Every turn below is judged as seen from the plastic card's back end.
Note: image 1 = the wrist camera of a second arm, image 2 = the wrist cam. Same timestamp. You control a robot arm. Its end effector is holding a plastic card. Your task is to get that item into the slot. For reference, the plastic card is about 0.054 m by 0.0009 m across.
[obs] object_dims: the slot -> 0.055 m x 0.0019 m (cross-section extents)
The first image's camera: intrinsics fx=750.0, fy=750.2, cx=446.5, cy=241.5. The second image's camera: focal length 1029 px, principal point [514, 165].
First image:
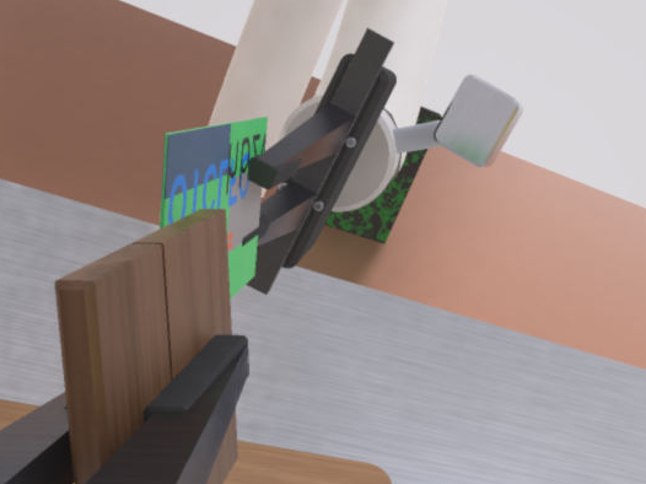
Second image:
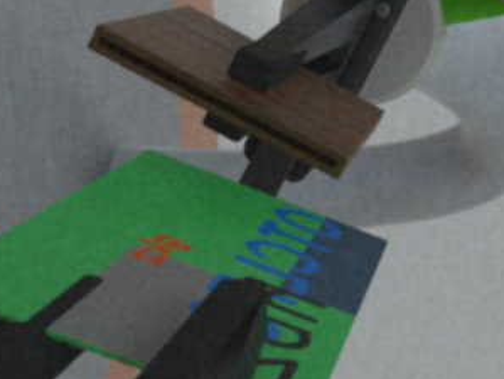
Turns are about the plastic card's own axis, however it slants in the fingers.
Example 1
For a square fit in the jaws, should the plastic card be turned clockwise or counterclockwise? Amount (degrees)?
Counterclockwise, 20 deg
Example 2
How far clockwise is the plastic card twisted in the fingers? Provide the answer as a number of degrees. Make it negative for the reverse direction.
20
